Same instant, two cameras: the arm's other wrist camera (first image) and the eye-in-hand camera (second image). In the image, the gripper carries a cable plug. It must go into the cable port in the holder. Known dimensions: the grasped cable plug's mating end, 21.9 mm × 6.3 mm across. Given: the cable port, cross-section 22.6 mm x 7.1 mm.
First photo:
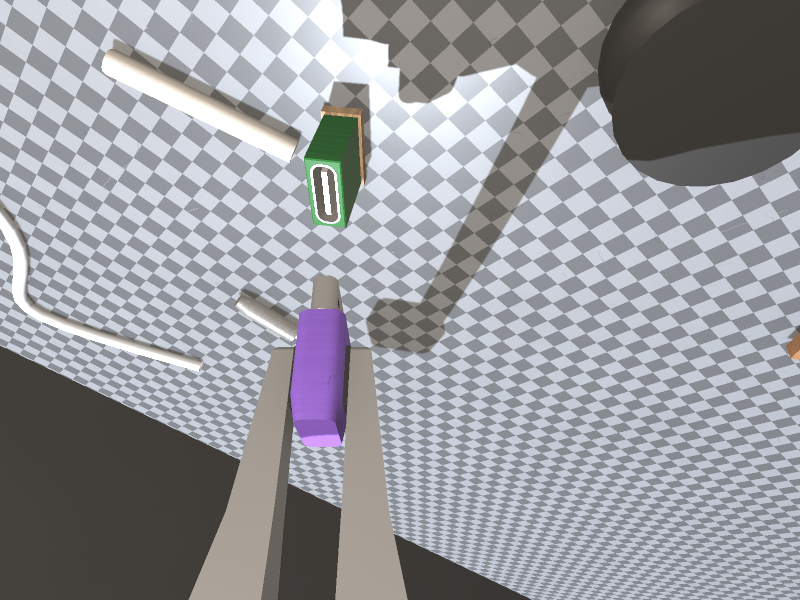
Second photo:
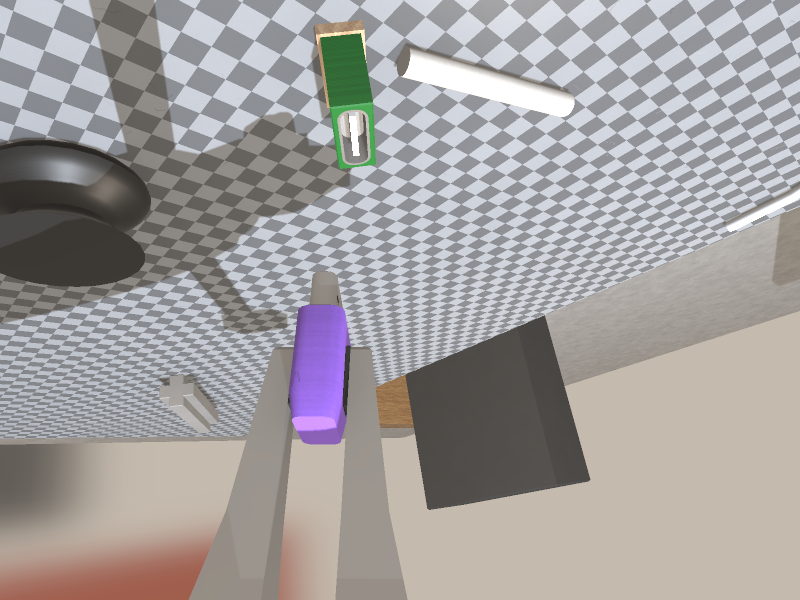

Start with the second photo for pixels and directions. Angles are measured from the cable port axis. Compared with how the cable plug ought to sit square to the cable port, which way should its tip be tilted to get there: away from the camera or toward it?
Toward it
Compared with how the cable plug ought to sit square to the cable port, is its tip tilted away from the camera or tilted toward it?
Away from the camera
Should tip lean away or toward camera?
toward
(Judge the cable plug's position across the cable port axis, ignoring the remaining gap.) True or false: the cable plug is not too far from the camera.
False
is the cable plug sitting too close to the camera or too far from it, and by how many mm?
too far from the camera, 4 mm
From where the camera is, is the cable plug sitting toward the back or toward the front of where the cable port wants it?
back
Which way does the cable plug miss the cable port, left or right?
left
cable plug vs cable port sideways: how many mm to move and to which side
13 mm, right
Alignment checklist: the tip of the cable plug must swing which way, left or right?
left
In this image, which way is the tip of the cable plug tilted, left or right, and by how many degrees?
Right, 9 degrees
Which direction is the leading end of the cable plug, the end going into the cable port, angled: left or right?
right
